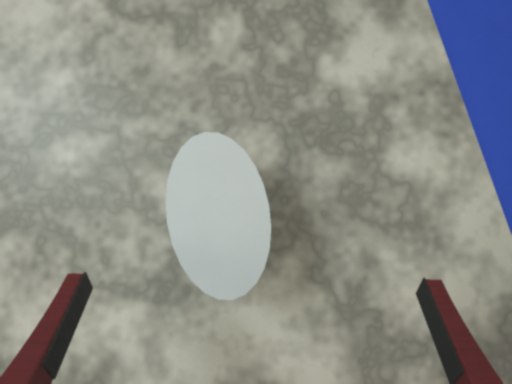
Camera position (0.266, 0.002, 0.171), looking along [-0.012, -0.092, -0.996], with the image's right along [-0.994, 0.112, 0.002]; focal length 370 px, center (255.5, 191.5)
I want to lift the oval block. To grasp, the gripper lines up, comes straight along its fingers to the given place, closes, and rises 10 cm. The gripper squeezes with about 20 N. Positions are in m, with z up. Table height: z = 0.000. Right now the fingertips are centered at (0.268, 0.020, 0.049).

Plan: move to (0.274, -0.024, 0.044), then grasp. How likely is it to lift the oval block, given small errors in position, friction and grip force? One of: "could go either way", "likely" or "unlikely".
unlikely

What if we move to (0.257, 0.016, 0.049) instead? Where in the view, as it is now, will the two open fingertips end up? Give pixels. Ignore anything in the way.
(121, 263) and (449, 269)

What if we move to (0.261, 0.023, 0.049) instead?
(113, 287) and (443, 292)

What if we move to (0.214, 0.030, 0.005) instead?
(258, 274) and (499, 279)

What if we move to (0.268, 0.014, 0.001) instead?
(136, 251) and (370, 255)

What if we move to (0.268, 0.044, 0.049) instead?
(95, 356) and (430, 362)

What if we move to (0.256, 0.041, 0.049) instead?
(132, 341) and (466, 347)

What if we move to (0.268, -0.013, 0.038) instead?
(97, 183) and (391, 188)
